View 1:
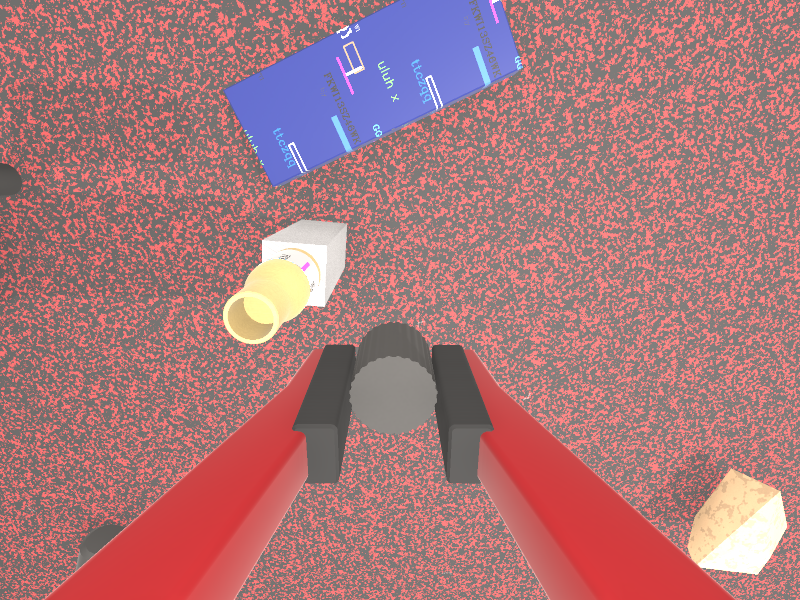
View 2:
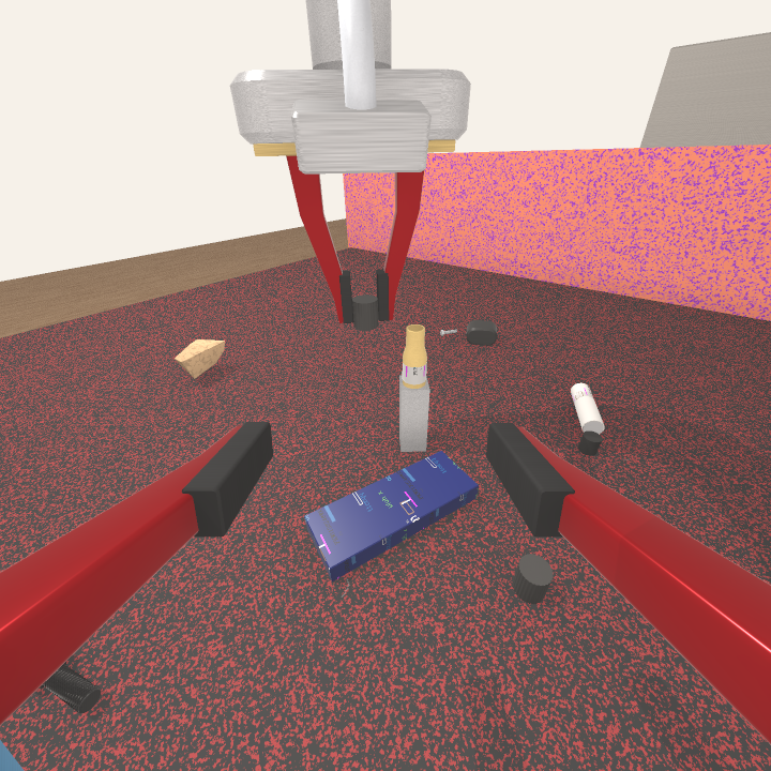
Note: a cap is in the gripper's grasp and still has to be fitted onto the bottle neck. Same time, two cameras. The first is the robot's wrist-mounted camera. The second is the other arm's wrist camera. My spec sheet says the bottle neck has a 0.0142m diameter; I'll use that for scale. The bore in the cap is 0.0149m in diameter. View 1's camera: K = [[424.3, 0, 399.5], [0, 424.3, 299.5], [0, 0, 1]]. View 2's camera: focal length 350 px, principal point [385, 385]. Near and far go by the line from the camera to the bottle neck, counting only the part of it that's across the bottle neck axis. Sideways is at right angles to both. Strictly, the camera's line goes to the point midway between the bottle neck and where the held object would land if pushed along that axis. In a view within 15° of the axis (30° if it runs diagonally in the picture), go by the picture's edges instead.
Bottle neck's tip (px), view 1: [250, 318]
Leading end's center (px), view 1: [393, 355]
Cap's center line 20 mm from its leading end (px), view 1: [393, 394]
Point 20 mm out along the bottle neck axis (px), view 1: [219, 350]
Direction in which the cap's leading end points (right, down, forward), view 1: [-0.01, -0.29, 0.96]
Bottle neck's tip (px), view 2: [415, 328]
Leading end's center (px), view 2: [366, 325]
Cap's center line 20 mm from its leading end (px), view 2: [365, 300]
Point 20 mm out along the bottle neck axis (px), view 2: [416, 302]
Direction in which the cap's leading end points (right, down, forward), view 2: [0.02, 0.84, 0.55]
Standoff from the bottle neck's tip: 0 mm
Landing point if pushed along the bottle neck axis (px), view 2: [366, 325]
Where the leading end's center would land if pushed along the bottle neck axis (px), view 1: [393, 355]

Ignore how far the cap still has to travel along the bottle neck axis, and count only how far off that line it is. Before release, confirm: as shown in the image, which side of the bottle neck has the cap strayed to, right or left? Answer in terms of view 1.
Right

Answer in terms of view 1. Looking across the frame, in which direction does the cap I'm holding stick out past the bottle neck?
To the right.

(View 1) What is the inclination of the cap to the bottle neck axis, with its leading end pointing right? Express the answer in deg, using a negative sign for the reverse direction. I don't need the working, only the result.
0
